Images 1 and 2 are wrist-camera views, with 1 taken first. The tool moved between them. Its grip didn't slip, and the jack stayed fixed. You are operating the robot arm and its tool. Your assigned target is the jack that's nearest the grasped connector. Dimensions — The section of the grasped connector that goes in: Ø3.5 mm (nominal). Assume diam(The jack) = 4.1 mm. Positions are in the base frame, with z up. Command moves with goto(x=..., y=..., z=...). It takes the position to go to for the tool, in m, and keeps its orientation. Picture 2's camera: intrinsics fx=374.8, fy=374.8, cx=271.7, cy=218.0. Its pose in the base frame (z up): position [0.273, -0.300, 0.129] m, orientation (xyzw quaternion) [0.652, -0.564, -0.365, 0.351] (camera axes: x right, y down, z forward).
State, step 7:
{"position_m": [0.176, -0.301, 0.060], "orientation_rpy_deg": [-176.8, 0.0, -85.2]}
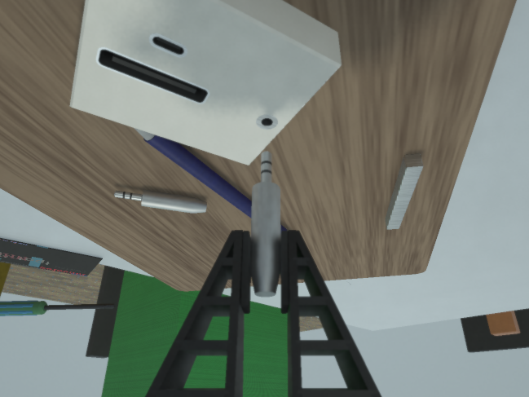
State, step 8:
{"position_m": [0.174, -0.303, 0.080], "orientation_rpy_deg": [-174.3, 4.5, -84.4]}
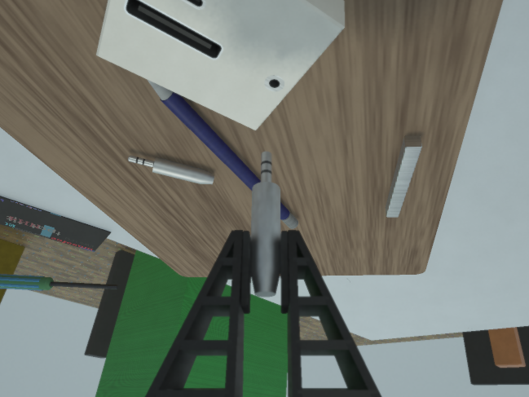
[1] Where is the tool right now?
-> [0.174, -0.303, 0.080]

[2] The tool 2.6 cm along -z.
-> goto(x=0.174, y=-0.303, z=0.054)

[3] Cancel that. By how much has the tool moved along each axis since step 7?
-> [-0.002, -0.002, 0.020]
